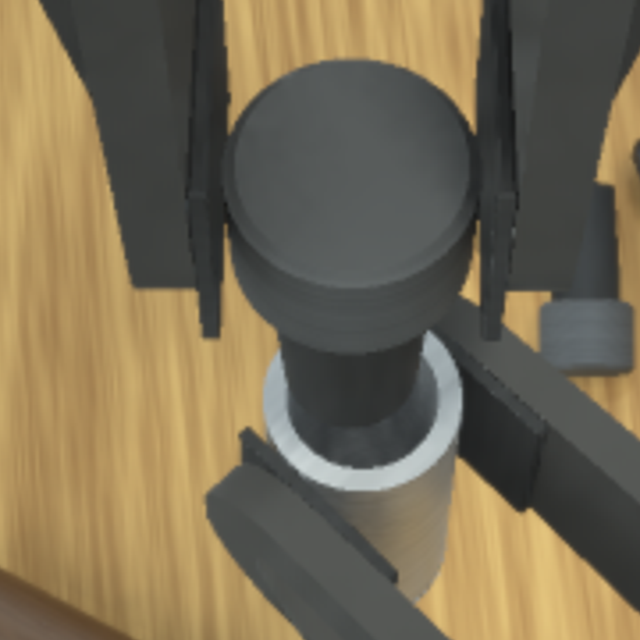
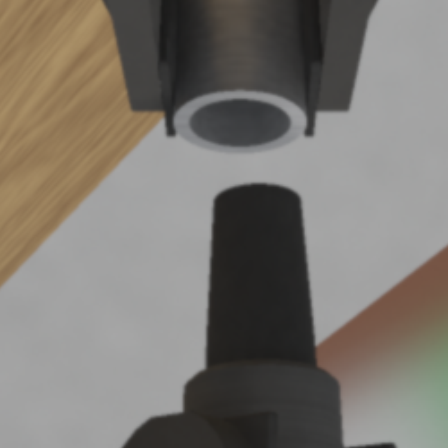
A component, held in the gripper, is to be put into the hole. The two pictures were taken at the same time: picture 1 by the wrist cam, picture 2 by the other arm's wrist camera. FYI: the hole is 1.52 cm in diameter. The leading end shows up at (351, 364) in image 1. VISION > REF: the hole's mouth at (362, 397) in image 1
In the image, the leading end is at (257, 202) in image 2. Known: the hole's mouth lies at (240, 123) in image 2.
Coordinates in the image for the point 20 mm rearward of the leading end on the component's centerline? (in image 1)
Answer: (351, 273)

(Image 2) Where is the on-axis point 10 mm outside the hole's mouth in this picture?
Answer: (240, 185)

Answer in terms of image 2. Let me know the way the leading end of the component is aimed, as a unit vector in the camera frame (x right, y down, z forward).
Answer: [-0.01, -0.84, 0.54]

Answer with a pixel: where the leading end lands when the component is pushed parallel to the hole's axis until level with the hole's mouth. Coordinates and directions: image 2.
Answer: (256, 121)

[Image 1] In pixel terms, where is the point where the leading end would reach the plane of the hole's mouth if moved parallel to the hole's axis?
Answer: (350, 418)

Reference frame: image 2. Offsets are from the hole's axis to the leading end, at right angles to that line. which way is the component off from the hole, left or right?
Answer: right

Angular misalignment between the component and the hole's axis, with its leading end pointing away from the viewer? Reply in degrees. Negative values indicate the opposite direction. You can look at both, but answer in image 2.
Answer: +0.8

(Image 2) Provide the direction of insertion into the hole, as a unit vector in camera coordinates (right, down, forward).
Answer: [0.00, -0.85, 0.52]

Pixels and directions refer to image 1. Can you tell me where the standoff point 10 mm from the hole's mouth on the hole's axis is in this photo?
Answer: (363, 355)

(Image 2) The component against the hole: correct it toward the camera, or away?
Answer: away

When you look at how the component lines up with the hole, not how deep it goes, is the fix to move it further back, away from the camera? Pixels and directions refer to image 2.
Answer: Yes

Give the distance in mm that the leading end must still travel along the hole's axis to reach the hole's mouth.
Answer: 13 mm
